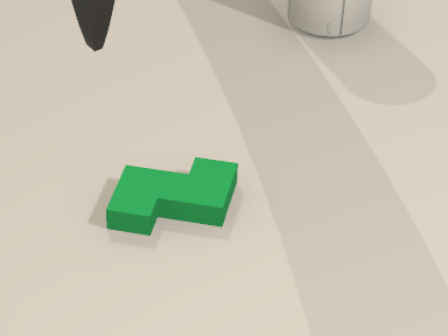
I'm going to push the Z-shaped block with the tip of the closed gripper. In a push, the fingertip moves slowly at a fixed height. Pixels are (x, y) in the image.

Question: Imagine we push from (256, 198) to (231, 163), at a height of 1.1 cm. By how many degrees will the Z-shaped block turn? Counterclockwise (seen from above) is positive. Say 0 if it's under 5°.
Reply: 13
